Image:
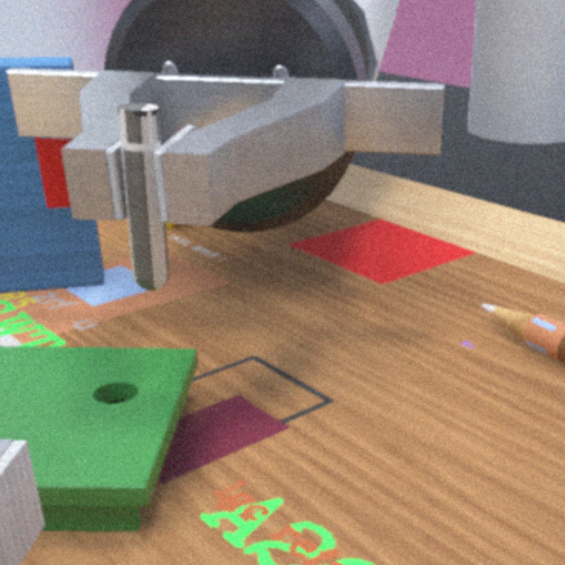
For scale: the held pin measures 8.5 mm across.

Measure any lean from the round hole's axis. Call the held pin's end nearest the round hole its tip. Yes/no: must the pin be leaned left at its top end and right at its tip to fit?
yes
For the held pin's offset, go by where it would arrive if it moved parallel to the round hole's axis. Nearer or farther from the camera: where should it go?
nearer
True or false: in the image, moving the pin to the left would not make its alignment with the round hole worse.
True
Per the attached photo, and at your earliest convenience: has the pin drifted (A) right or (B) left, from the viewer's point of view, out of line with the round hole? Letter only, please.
A
